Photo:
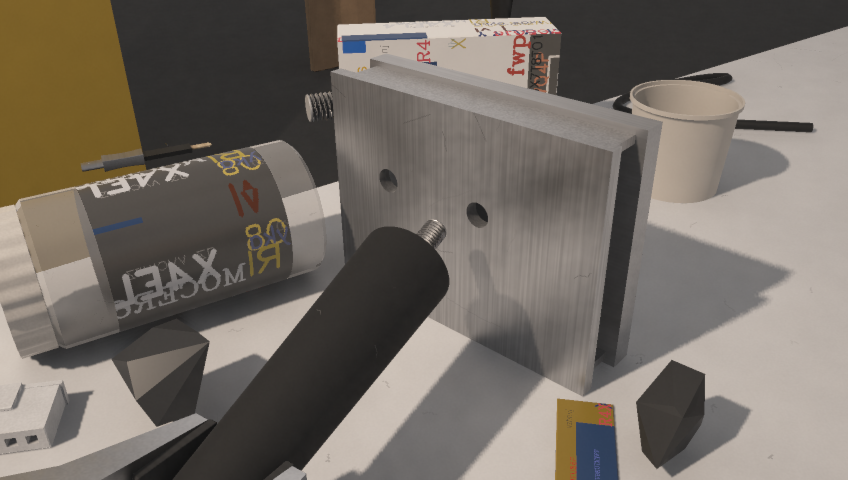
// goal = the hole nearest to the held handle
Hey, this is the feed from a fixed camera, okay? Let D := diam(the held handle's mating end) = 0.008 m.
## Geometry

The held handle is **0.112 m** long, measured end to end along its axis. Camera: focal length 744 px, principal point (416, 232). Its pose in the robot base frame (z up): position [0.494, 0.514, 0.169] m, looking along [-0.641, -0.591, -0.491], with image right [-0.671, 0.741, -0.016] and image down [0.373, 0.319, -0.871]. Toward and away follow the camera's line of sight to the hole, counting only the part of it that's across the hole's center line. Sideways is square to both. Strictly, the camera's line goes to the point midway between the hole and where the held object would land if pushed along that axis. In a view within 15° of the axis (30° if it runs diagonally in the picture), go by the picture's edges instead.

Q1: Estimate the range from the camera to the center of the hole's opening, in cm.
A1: 24.8 cm
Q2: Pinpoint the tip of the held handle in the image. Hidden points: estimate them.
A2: (436, 228)
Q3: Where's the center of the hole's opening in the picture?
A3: (477, 215)
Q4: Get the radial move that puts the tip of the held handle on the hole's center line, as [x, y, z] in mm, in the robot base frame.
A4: [0.0, 3.5, -0.6]
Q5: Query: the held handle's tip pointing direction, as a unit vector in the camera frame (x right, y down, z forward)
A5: [0.47, -0.57, 0.68]
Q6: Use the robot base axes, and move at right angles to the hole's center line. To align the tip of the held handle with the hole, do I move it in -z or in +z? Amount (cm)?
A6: -z, 0.06 cm
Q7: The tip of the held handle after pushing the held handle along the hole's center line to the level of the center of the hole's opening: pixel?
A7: (469, 210)
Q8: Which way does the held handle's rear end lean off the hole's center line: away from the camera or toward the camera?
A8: toward
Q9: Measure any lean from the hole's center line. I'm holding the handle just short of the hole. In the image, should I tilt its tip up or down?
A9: Down
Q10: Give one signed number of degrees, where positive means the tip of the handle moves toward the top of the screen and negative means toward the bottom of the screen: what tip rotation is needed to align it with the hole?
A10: -15
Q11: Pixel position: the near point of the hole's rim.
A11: (485, 210)
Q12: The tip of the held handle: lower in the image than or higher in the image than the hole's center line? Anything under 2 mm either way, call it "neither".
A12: higher
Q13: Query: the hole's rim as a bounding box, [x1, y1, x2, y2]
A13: [466, 202, 488, 228]
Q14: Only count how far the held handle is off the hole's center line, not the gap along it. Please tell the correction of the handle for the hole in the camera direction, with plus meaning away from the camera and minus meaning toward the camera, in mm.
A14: -2.2 mm
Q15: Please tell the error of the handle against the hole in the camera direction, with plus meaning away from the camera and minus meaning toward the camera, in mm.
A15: +2.2 mm
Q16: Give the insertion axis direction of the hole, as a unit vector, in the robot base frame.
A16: [-1.00, 0.00, 0.00]
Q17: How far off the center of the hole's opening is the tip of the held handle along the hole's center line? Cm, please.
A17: 1.67 cm
